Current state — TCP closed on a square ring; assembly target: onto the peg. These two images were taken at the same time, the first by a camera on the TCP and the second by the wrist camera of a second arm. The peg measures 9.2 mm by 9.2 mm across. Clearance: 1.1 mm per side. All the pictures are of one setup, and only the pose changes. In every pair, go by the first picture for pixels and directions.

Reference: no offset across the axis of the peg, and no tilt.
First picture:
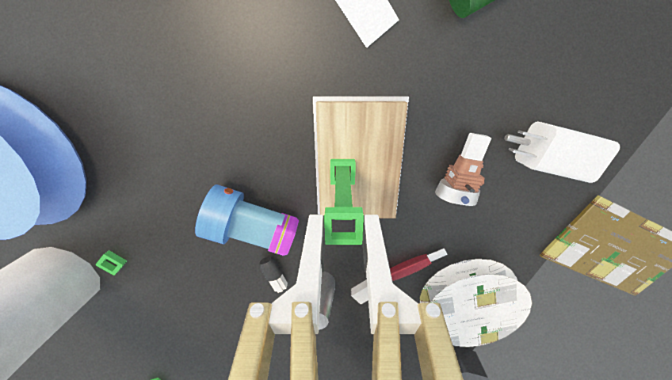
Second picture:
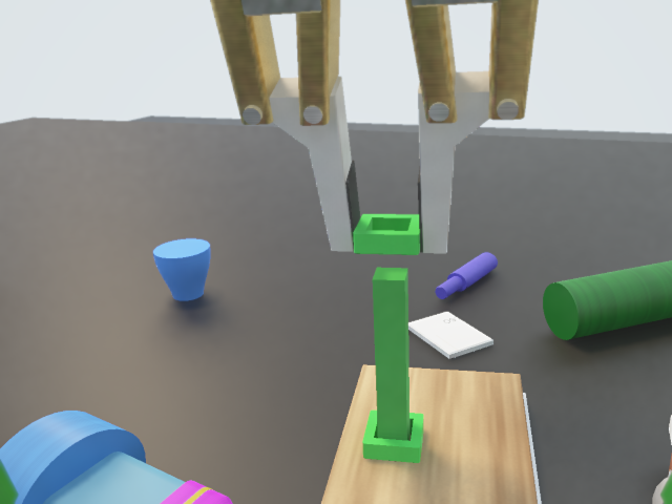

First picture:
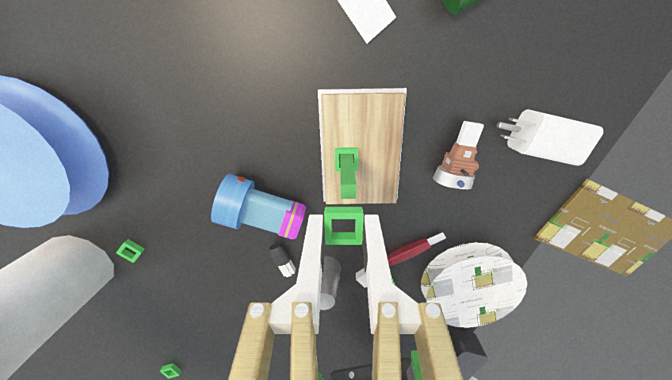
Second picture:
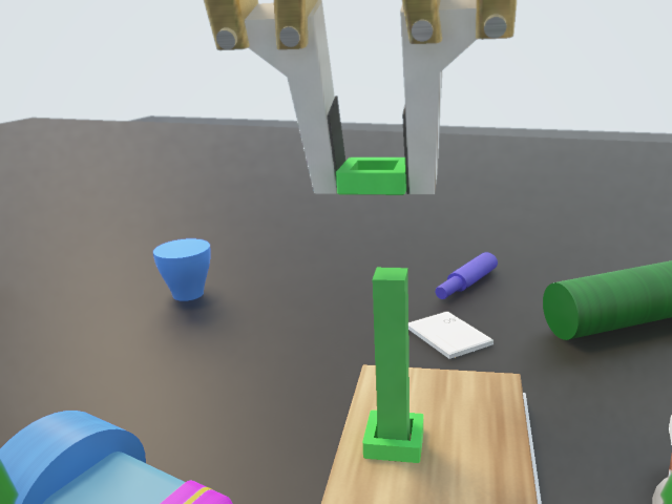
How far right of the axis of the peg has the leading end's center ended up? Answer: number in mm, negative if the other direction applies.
-3.2

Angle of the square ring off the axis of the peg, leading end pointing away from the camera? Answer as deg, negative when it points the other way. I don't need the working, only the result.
0

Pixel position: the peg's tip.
[348, 191]

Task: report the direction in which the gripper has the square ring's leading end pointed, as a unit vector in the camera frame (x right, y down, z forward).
[0.00, -0.42, 0.91]

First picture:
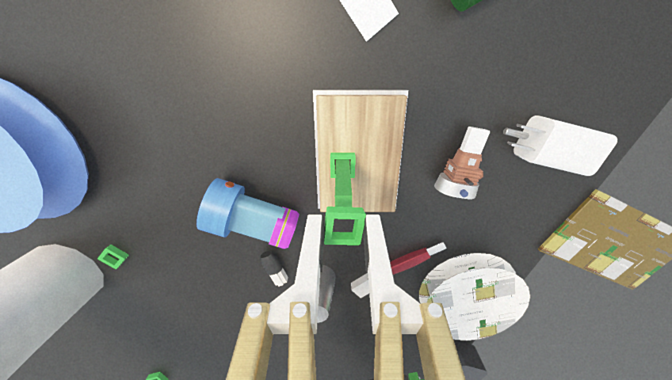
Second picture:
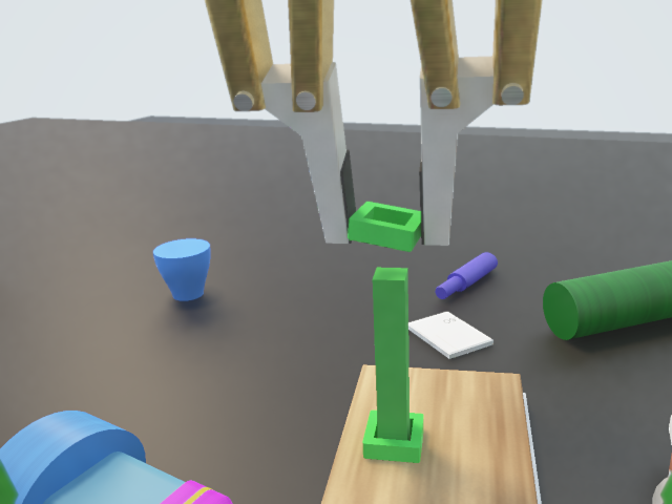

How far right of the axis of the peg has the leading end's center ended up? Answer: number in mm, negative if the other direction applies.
-0.5

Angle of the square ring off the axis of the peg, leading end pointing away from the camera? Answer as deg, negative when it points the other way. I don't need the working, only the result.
0

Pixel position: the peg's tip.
[343, 203]

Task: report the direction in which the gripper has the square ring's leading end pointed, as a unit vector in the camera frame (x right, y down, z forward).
[-0.14, -0.43, 0.89]
